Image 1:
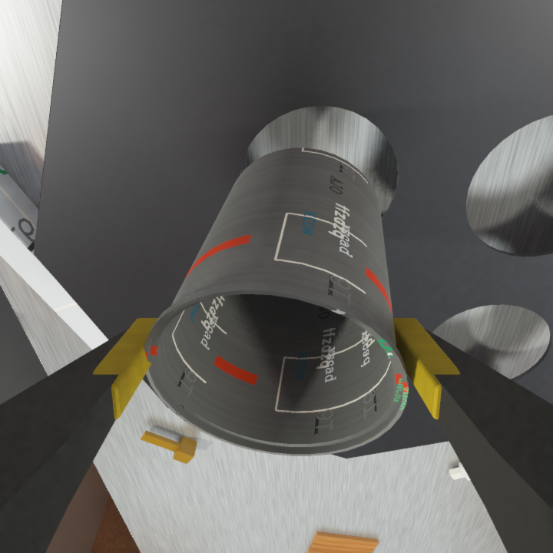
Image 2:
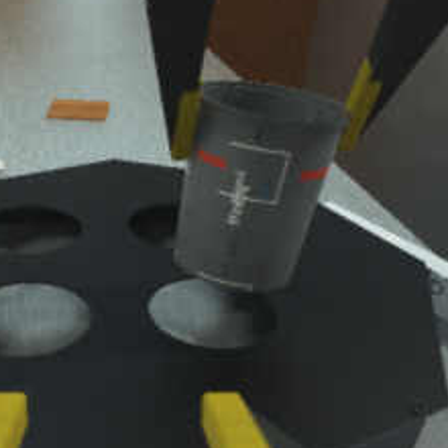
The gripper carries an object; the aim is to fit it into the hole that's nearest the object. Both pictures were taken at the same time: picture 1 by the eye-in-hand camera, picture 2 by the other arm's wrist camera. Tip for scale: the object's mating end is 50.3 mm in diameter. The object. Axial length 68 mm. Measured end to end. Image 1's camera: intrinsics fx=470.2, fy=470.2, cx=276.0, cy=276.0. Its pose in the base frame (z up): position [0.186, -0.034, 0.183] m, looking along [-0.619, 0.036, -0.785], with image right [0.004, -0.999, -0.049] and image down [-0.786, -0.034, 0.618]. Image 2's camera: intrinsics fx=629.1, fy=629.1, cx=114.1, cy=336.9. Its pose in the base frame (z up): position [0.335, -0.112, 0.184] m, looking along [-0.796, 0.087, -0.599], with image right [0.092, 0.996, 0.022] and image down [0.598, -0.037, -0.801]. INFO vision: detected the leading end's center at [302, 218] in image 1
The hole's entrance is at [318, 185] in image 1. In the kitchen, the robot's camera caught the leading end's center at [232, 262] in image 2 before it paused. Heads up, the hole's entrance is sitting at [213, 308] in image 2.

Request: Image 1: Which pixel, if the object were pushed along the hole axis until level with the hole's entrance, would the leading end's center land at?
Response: [303, 184]
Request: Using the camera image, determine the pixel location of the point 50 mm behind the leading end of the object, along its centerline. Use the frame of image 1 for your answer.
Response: [282, 329]
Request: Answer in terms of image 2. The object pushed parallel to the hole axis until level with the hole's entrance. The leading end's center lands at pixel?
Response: [225, 308]
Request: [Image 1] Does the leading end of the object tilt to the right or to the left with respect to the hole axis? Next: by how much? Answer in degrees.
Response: right, 6 deg
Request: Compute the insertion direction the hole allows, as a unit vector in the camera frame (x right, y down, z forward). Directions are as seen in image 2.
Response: [-0.02, 0.80, 0.60]
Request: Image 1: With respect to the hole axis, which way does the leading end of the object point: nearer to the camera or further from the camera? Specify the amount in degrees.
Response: nearer, 3 deg
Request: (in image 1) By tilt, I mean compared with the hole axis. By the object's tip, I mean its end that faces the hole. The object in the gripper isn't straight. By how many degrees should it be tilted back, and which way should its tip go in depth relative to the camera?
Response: 3°, tip away from the camera
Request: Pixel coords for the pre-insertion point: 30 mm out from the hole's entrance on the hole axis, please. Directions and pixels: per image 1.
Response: [320, 229]
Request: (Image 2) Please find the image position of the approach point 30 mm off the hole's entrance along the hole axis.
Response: [221, 250]
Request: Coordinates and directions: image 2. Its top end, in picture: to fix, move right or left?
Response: left
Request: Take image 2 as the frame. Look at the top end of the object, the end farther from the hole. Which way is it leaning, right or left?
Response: Right
